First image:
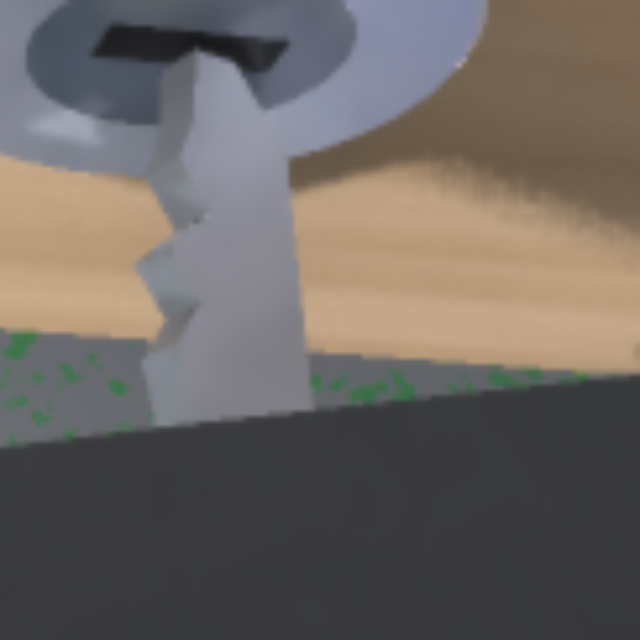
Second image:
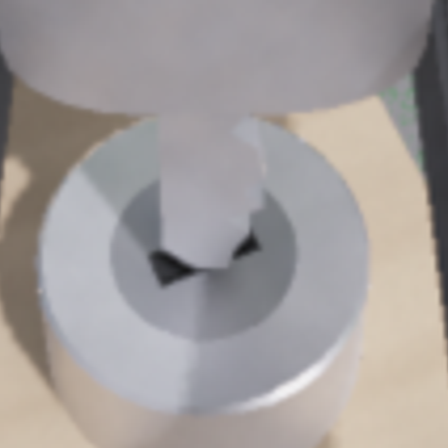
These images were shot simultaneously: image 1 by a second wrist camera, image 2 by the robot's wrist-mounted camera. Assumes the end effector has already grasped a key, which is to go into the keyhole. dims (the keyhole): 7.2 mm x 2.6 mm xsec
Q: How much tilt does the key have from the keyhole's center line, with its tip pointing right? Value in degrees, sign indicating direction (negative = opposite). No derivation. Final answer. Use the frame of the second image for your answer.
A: 0

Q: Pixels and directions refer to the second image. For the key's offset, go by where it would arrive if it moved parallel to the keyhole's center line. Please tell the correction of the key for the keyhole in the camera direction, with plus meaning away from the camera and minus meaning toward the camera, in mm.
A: +0.9 mm

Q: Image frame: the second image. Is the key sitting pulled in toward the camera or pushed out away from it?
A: Pulled in toward the camera, 0.9 mm.

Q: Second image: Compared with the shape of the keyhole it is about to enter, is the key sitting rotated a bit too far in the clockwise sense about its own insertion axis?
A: Yes

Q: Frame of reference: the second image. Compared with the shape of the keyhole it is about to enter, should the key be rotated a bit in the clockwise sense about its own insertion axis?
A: No

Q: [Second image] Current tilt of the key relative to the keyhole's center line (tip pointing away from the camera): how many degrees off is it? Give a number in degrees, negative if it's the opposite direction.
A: 0

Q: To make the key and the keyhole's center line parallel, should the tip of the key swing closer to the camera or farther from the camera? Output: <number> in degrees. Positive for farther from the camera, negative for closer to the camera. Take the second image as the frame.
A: 0

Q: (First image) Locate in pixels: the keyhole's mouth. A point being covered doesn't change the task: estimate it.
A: (190, 47)

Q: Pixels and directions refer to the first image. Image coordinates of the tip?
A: (198, 67)

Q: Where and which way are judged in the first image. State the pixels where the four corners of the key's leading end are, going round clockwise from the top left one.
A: (161, 70), (196, 49), (234, 63), (199, 84)

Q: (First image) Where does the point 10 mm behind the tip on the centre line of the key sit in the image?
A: (220, 310)

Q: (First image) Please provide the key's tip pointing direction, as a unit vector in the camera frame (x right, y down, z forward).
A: [-0.03, -0.91, 0.41]

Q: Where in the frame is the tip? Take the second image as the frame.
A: (213, 255)

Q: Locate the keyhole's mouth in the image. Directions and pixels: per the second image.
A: (203, 252)

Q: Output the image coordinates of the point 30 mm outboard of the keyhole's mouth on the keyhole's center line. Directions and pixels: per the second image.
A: (201, 9)

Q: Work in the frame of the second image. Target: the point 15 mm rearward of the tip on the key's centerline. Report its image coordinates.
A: (213, 143)

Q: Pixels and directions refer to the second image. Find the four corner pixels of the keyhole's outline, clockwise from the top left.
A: (145, 254), (245, 216), (261, 249), (160, 288)

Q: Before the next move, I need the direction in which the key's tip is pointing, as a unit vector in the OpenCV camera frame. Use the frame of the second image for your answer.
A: [0.00, 0.64, 0.77]

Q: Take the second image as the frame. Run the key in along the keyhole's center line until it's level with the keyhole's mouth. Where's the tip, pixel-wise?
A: (213, 265)

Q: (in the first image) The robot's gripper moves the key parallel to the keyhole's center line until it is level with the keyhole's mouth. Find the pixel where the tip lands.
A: (194, 33)
